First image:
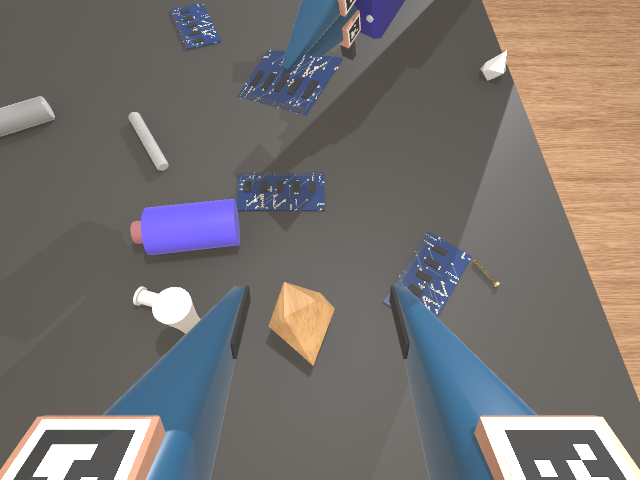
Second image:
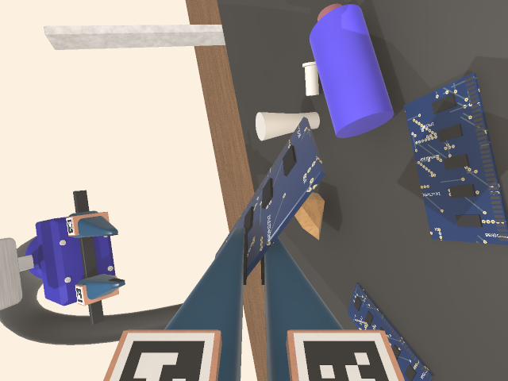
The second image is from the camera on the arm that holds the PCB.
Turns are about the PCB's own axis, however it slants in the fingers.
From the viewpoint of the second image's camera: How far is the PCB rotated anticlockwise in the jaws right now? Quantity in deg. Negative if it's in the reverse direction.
-28
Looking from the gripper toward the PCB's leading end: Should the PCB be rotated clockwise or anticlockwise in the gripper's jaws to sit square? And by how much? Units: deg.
anticlockwise, 28°
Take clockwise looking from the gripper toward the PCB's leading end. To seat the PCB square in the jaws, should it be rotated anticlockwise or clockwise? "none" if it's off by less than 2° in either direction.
anticlockwise
